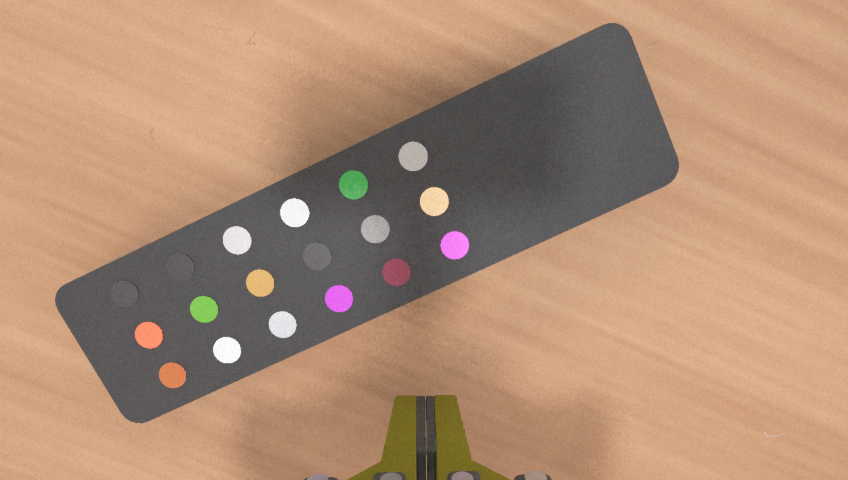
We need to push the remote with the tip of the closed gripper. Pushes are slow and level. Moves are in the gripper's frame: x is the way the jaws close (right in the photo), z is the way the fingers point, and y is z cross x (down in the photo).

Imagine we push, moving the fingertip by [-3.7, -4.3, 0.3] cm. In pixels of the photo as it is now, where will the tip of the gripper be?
[282, 260]

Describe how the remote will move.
It slides, and turns clockwise by about 20° (seen from above).
